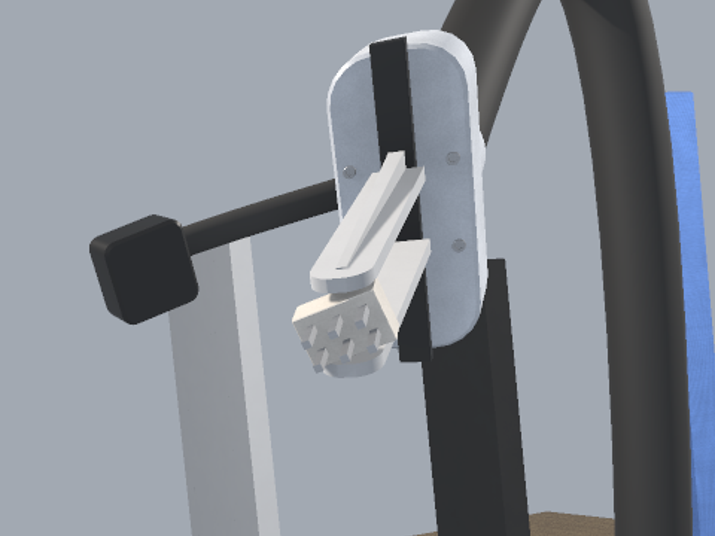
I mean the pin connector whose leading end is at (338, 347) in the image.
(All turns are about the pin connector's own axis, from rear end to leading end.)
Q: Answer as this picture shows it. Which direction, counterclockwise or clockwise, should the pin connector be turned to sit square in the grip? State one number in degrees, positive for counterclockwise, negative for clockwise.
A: -17
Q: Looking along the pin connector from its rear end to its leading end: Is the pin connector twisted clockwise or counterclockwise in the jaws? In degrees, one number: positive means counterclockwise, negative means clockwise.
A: -17
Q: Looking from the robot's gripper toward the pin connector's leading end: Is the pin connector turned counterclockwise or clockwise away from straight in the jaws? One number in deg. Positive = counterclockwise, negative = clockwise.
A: -17
